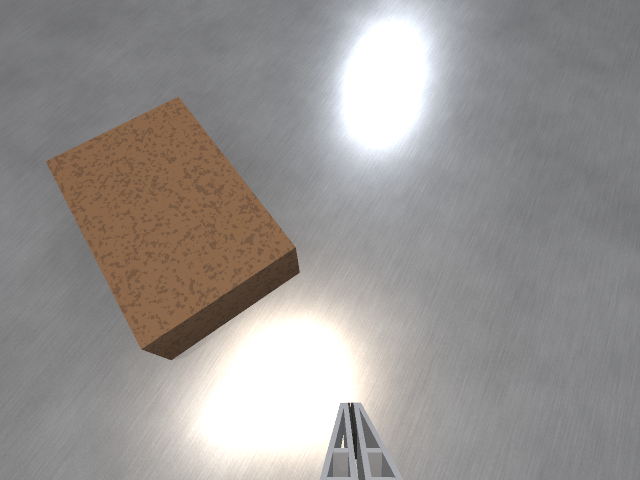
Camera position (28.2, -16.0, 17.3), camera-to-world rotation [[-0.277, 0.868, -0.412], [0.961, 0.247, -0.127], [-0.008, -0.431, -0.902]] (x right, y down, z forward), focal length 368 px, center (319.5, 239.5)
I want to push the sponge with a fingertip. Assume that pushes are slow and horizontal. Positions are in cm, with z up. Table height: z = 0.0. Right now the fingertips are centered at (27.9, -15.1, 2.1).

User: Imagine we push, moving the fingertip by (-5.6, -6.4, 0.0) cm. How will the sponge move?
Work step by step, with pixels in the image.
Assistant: The push goes from (350, 414) to (244, 241).
In the image, it goes mostly up.
The center of mass is at (175, 218). Projected to the push's height, it's at (170, 211).
The push's line passes right of the center of mass.
Pushing up, right of the center of mass, turns it counterclockwise.
Answer: It slides, and turns counterclockwise by about 10° (seen from above).
